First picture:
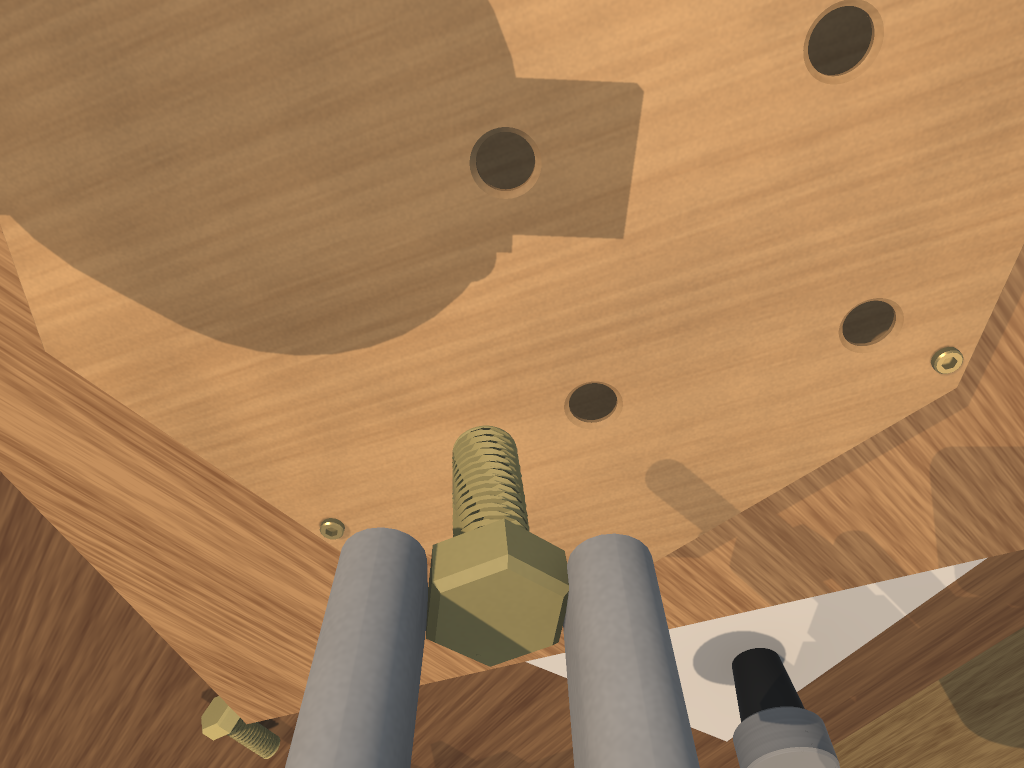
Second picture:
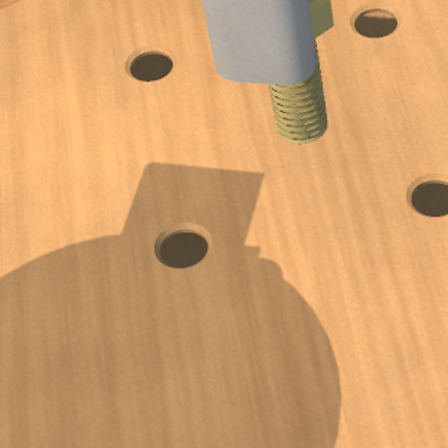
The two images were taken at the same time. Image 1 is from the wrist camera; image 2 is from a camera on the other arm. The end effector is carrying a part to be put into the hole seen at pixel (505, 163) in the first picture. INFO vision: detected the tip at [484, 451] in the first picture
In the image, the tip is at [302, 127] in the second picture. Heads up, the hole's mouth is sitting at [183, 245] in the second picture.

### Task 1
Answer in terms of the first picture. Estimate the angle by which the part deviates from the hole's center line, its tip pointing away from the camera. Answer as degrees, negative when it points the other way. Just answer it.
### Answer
3
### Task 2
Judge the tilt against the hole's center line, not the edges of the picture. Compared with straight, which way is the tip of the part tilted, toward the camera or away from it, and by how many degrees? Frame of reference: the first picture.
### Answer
Away from the camera, 3°
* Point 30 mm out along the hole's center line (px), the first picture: [505, 229]
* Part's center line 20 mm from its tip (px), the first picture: [492, 544]
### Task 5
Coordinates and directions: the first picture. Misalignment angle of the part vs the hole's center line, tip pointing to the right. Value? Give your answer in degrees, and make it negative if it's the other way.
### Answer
-4
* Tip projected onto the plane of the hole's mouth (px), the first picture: [490, 314]
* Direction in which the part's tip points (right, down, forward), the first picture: [-0.08, -0.51, 0.86]
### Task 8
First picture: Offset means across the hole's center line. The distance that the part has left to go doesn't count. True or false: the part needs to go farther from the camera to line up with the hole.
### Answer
False
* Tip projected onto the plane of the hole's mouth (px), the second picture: [318, 267]
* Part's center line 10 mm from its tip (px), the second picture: [296, 87]
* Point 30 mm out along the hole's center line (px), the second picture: [162, 151]
